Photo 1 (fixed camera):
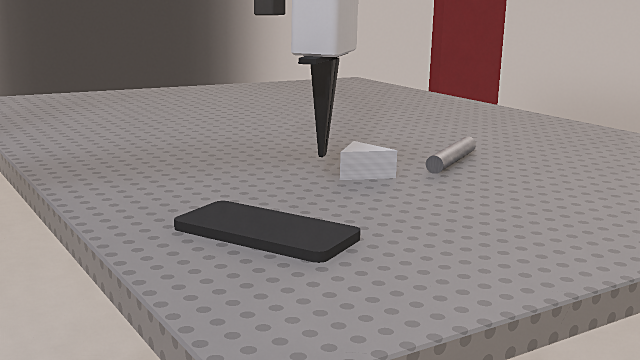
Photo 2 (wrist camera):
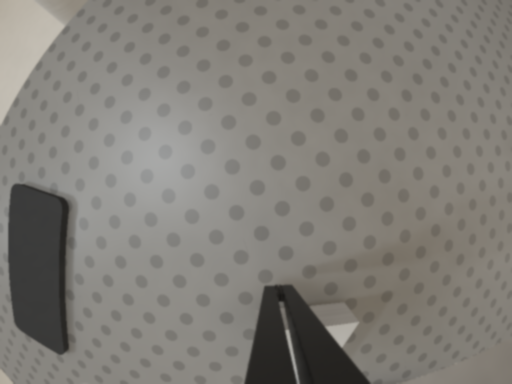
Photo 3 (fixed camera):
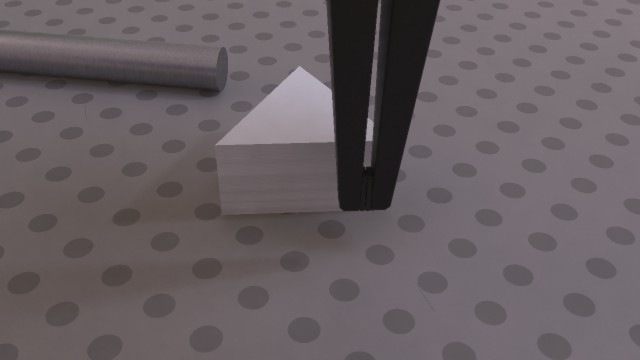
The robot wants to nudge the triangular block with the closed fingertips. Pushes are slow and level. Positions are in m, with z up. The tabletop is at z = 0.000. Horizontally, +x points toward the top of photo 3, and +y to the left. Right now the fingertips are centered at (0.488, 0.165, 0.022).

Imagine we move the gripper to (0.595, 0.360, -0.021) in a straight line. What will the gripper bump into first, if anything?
The triangular block
